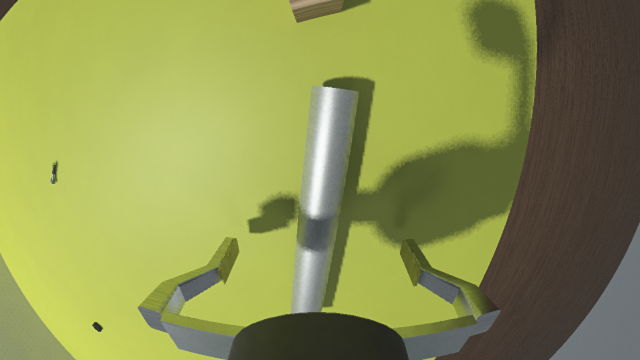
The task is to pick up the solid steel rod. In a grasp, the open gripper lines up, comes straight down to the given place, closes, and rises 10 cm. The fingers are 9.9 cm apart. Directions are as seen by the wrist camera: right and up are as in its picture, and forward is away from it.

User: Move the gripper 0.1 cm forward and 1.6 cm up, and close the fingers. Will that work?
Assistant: Yes.

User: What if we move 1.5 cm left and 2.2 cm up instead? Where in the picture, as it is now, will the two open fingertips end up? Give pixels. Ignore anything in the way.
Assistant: [214, 208] and [378, 211]
